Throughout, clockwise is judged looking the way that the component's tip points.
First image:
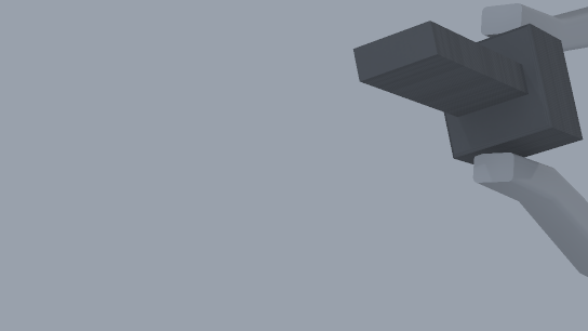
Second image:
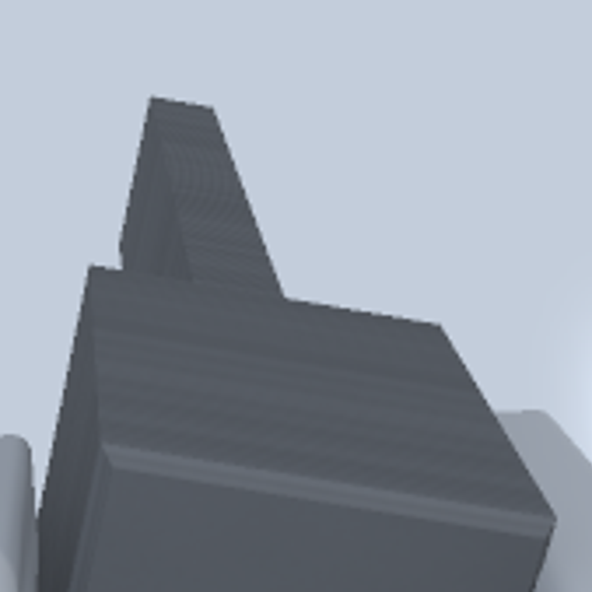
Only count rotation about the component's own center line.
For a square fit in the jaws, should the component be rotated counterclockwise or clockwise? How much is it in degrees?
Counterclockwise, 15 deg
